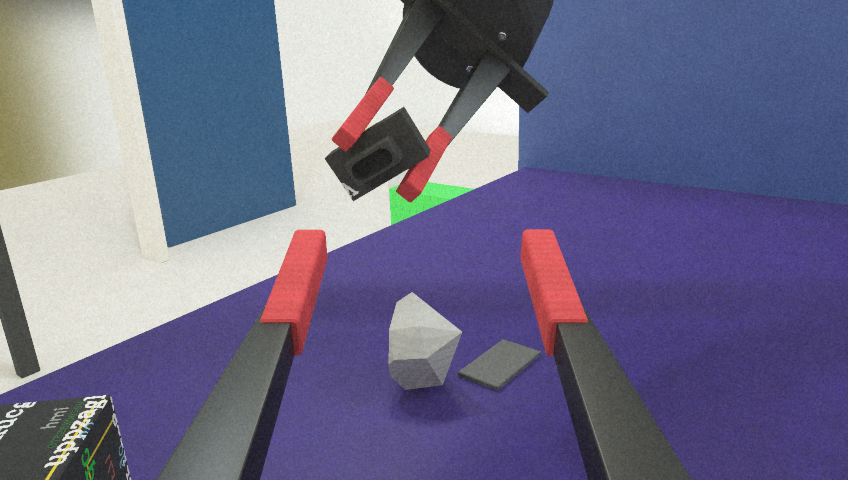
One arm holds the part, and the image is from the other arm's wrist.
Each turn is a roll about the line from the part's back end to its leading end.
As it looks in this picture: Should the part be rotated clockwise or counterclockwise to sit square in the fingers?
Counterclockwise
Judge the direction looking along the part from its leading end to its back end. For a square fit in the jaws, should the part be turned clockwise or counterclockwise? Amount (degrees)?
18° counterclockwise
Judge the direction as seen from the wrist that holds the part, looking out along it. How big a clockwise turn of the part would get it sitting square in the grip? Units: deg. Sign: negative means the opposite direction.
18
